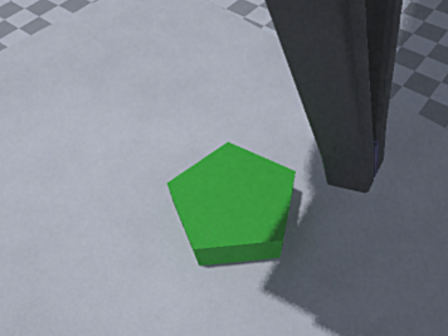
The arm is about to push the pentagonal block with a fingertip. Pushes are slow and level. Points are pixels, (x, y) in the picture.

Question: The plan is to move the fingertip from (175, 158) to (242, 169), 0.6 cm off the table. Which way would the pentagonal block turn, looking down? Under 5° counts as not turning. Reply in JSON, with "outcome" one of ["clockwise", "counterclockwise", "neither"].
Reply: {"outcome": "clockwise"}
